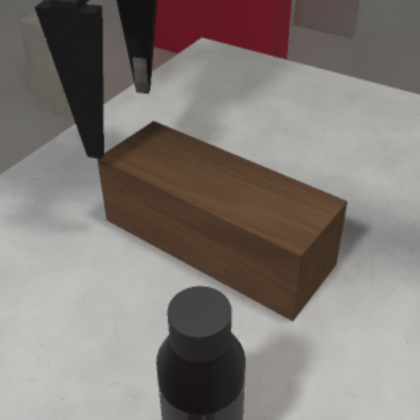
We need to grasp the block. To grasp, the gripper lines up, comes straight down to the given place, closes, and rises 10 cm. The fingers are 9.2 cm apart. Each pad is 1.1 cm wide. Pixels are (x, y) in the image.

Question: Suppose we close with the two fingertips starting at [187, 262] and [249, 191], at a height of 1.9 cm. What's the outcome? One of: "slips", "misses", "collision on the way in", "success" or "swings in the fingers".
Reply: success
